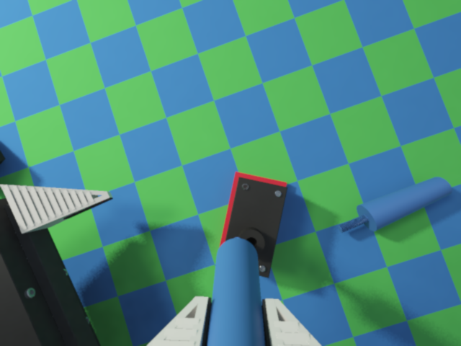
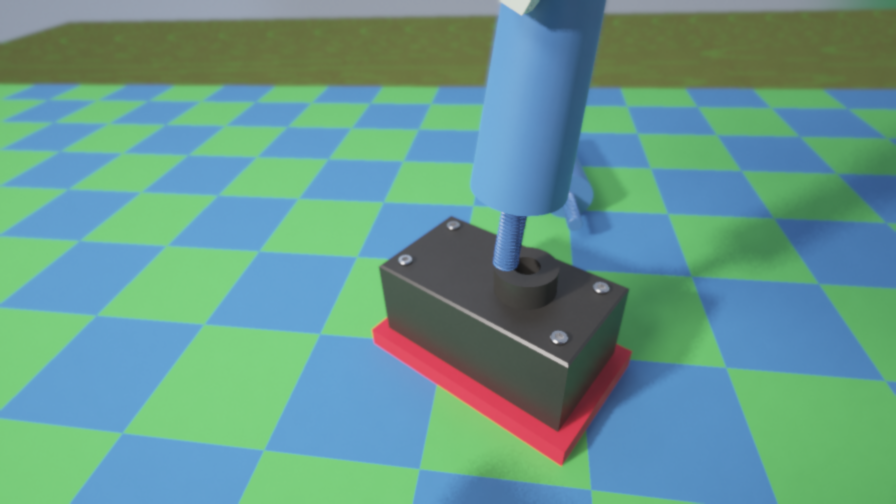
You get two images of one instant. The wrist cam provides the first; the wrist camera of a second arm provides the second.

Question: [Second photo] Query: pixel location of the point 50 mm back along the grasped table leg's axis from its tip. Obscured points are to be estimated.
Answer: (545, 41)
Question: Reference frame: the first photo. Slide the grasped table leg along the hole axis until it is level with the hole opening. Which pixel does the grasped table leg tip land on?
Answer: (237, 238)
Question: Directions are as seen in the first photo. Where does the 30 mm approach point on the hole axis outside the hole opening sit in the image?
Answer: (253, 261)
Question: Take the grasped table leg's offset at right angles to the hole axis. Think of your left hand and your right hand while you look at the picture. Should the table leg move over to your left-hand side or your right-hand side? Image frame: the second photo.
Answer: It should move over to the right-hand side.
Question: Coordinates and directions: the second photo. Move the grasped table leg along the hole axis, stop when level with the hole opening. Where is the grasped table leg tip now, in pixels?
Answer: (504, 283)
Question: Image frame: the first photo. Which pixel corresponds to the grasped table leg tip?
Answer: (237, 241)
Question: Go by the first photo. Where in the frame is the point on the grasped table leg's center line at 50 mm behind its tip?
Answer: (236, 296)
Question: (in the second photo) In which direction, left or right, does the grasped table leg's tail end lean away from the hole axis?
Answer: right
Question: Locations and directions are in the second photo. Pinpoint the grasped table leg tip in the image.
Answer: (505, 263)
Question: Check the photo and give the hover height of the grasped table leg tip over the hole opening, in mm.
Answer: 6.1 mm
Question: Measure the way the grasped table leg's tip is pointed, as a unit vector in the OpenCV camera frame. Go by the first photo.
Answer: [0.04, -0.08, 1.00]
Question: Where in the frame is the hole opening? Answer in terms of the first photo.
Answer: (251, 243)
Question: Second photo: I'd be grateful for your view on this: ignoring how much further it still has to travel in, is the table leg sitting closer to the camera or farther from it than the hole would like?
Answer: closer
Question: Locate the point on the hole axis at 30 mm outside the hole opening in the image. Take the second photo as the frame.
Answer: (533, 157)
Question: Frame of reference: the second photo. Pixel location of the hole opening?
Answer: (526, 265)
